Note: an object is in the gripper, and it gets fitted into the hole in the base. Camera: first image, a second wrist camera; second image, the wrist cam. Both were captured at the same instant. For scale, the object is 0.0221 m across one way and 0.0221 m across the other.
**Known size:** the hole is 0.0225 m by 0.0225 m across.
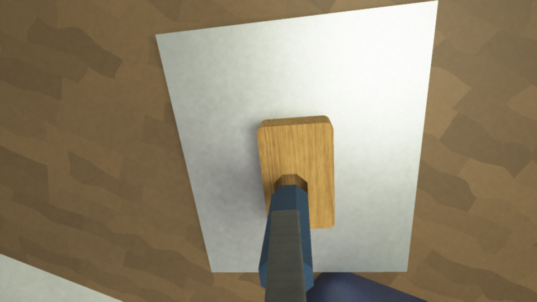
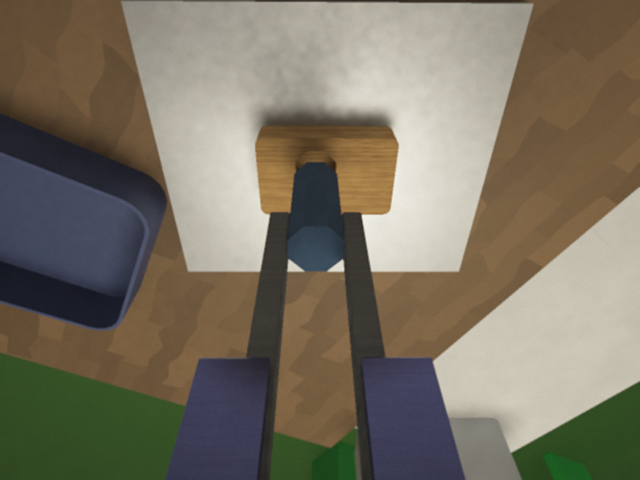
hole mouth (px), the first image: (290, 189)
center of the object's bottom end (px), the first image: (290, 200)
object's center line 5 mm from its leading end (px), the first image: (289, 205)
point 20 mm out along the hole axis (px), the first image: (290, 206)
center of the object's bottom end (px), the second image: (315, 182)
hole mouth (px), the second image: (315, 170)
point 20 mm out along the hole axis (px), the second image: (315, 187)
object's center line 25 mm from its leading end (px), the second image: (315, 206)
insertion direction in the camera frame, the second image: [-0.01, -0.58, 0.82]
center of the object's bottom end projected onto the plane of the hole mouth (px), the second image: (315, 170)
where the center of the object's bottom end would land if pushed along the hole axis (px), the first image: (290, 189)
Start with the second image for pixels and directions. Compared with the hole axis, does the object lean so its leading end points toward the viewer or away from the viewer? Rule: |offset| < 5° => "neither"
neither
